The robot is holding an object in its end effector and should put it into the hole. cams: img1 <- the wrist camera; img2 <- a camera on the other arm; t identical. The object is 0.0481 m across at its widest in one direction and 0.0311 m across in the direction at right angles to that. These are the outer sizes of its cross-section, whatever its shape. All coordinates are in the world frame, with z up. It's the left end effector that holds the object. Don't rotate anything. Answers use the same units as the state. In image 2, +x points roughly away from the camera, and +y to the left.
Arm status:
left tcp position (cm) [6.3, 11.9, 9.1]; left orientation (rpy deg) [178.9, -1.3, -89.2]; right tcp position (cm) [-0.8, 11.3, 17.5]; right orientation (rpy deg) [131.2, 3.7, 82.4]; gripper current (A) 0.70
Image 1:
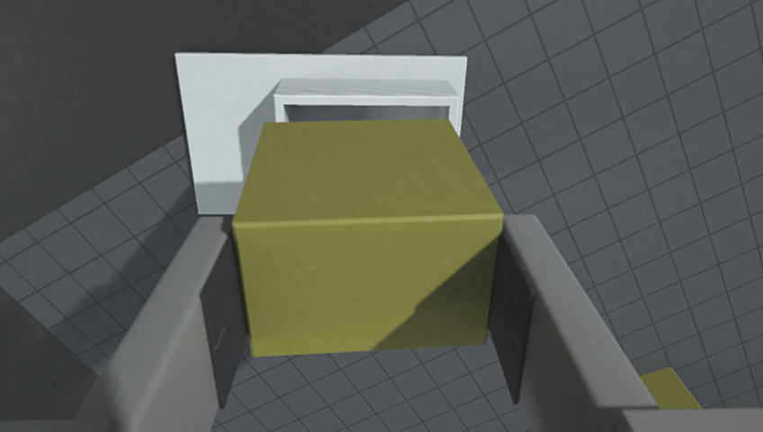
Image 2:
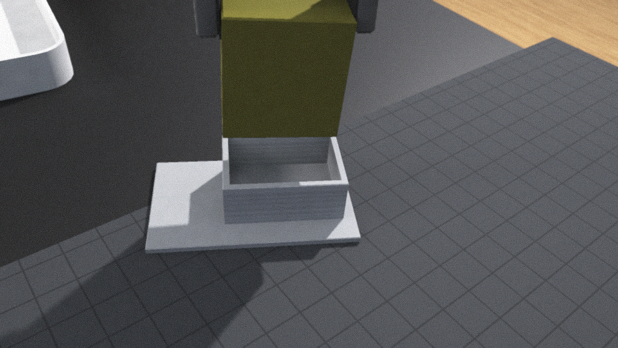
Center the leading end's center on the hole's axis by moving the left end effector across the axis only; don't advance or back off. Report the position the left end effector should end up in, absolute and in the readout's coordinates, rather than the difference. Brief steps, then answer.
Now at [6.3, 11.9, 9.1]
Move by [-0.3, -0.3, 0.0]
x: 6.3 - 0.3 = 6.0
y: 11.9 - 0.3 = 11.6
z: 9.1 + 0.0 = 9.1
So: [6.0, 11.6, 9.1]
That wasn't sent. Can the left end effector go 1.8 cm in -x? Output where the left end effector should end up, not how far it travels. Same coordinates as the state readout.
[4.5, 11.9, 9.1]
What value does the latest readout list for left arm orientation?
[178.9, -1.3, -89.2]
